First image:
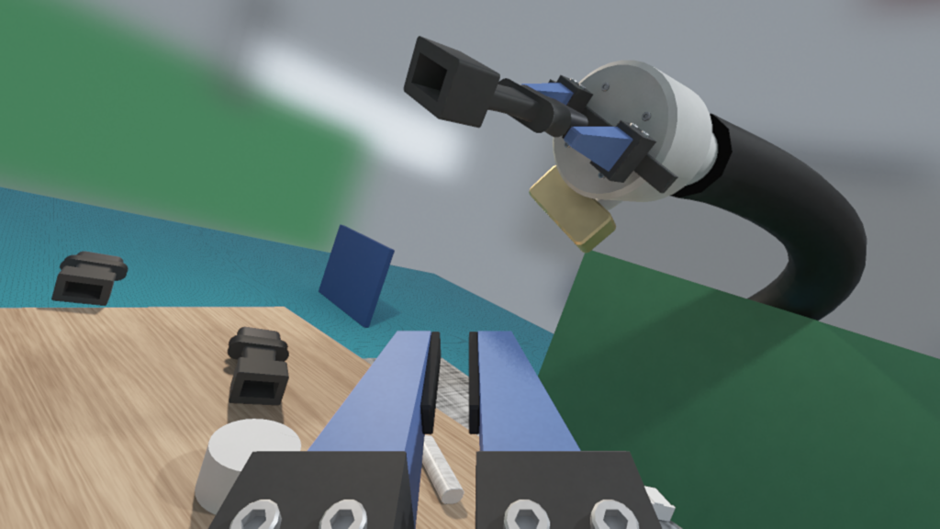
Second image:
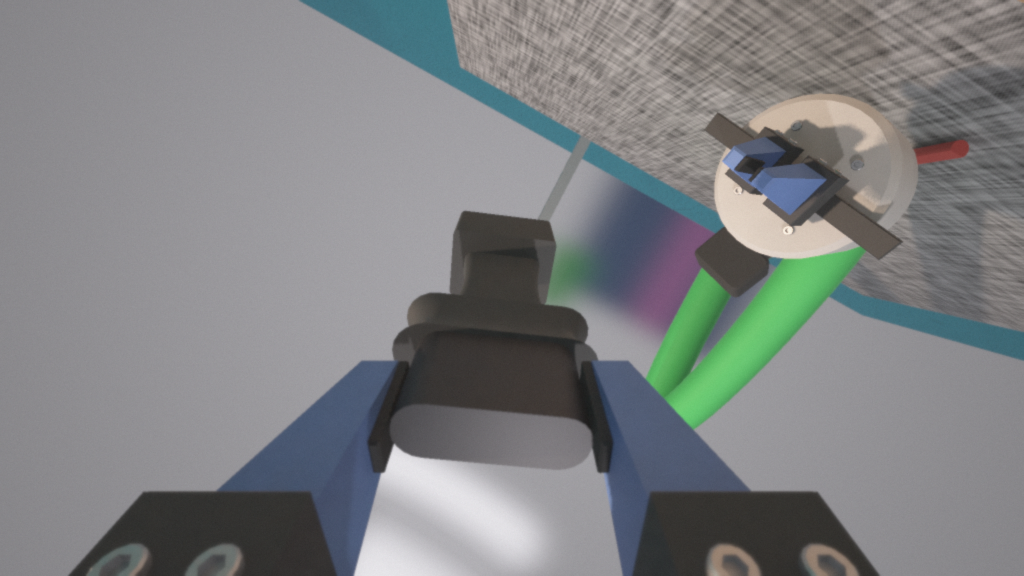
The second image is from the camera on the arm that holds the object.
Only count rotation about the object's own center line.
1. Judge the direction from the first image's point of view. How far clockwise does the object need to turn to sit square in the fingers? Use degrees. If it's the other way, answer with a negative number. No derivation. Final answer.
7

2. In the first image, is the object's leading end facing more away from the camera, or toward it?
Toward

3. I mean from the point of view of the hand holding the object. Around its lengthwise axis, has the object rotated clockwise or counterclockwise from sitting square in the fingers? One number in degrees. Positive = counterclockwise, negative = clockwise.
-7

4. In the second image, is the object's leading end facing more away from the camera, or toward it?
Away
